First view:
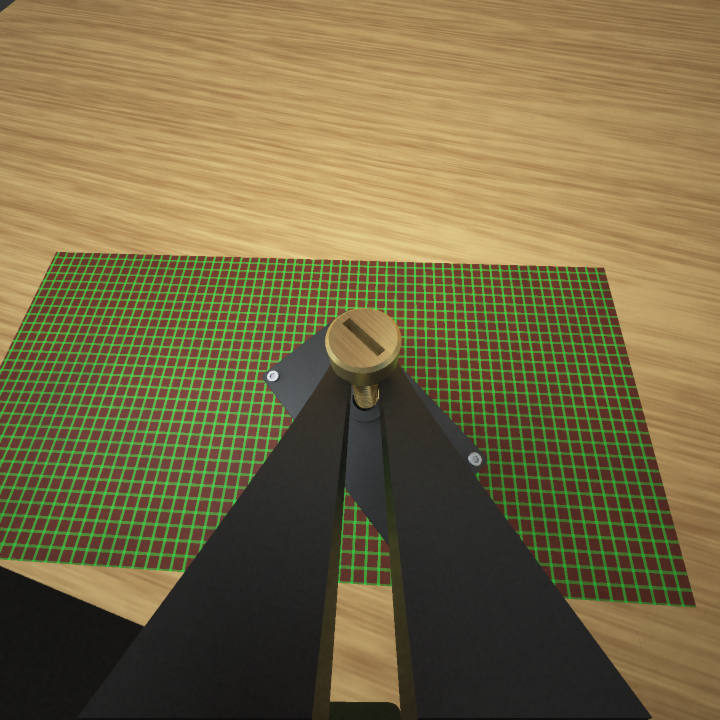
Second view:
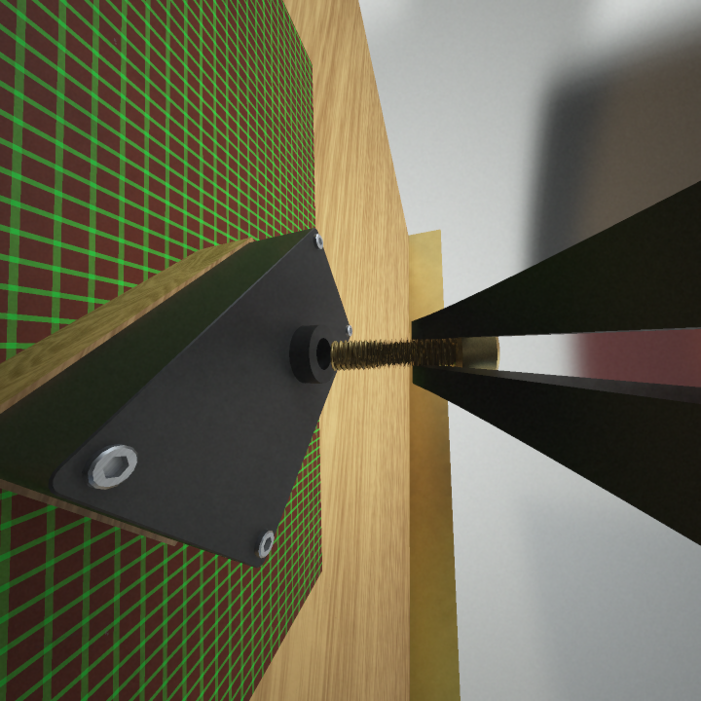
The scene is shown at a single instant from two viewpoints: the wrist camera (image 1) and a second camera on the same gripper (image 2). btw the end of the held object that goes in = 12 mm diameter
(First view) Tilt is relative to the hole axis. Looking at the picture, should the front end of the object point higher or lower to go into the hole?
higher
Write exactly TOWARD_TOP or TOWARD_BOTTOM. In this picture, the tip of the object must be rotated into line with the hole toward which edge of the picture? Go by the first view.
TOWARD_TOP
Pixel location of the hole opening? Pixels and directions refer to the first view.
[364, 398]
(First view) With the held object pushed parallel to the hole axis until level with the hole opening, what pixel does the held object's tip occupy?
[366, 398]
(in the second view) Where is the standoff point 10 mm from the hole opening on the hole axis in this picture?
[347, 353]
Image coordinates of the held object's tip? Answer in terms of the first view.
[366, 397]
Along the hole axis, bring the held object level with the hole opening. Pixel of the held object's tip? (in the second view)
[324, 356]
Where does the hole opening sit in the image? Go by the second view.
[324, 353]
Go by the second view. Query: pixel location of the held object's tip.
[333, 355]
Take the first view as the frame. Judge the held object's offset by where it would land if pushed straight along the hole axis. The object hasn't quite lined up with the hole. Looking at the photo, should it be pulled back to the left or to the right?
It should be pulled back to the left.
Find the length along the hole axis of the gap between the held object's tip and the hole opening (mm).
4 mm
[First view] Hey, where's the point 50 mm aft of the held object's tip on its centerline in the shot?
[363, 346]
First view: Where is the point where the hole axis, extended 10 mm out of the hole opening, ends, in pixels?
[364, 395]
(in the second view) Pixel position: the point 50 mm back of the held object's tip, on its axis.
[469, 350]
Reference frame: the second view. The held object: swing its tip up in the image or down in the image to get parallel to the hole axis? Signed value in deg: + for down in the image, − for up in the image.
-0.7
